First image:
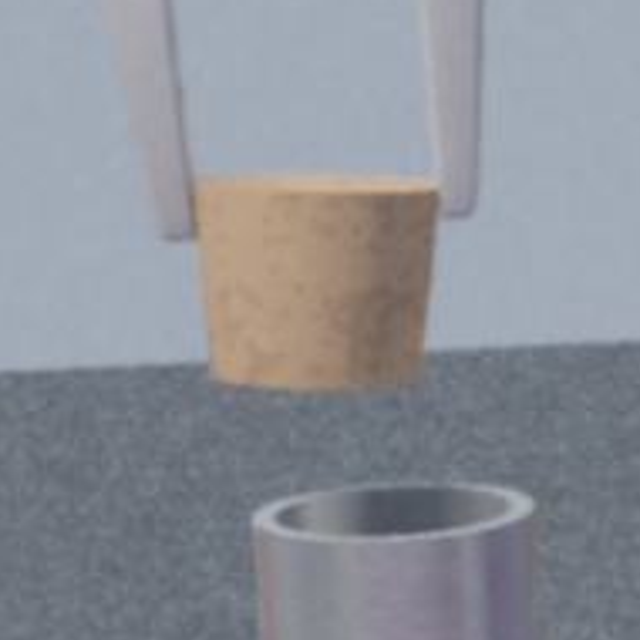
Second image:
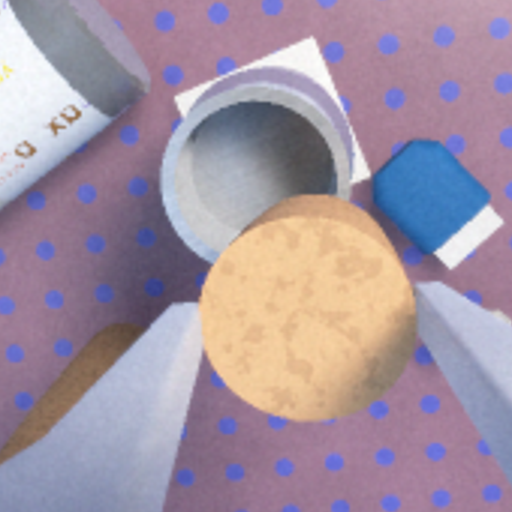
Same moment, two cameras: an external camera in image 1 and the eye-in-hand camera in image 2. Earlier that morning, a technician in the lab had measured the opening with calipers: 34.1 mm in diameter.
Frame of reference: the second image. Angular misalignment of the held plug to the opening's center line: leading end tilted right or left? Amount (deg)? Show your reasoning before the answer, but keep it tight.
Leading end at (315, 269)
20 mm back along its center line: (309, 305)
If it were straight, that would be at (316, 298)
The difference has a component of 7.4 px left
At about 5.93 px/mm, that's 7.4 / 5.93 = 1.2 mm
Its rear end leans asin(1.2 / 20) = 3° that way, so its leading end points right
Final answer: 3° right
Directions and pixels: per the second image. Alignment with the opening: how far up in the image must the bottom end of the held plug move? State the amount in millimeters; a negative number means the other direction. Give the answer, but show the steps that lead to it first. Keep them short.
Leading end at (315, 269), opening at (255, 182)
Gap along the axis ≈ 17.1 mm
Pushed straight in, it lands at (313, 250)
Its miss has a component of 67.4 px down in the image
Scale that way ≈ 4.67 px/mm
Offset = 67.4 / 4.67 = 14.4 mm
Final answer: +14.4
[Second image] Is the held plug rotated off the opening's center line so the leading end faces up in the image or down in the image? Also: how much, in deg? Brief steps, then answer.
Leading end at (315, 269)
20 mm back along its center line: (309, 305)
If it were straight, that would be at (316, 298)
The difference has a component of 7.6 px down in the image
At about 5.69 px/mm, that's 7.6 / 5.69 = 1.3 mm
Its rear end leans asin(1.3 / 20) = 4° that way, so its leading end points up in the image
Final answer: 4° up
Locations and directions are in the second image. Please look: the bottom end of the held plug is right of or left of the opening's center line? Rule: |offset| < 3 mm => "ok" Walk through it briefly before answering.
Leading end at (315, 269), opening at (255, 182)
Gap along the axis ≈ 17.1 mm
Pushed straight in, it lands at (313, 250)
Its miss has a component of 59.0 px right
Scale that way ≈ 4.78 px/mm
Offset = 59.0 / 4.78 = 12.3 mm
Final answer: Right
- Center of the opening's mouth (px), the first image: (393, 511)
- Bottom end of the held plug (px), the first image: (315, 376)
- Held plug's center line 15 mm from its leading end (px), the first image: (316, 271)
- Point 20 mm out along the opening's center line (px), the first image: (385, 371)
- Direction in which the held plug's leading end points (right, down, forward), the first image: [-0.03, 0.98, 0.20]
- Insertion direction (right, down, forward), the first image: [0.04, 0.96, 0.26]
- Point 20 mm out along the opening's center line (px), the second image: (249, 197)
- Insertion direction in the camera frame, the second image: [0.06, -0.17, 0.98]
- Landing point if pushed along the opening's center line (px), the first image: (322, 492)
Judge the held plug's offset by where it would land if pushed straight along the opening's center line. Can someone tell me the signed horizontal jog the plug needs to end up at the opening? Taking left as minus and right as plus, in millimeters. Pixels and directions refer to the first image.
+10.0 mm
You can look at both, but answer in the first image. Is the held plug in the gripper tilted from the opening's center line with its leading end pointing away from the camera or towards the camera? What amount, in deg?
3° towards
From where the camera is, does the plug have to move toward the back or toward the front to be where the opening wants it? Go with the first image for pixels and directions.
front
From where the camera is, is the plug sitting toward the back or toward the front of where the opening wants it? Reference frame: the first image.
back
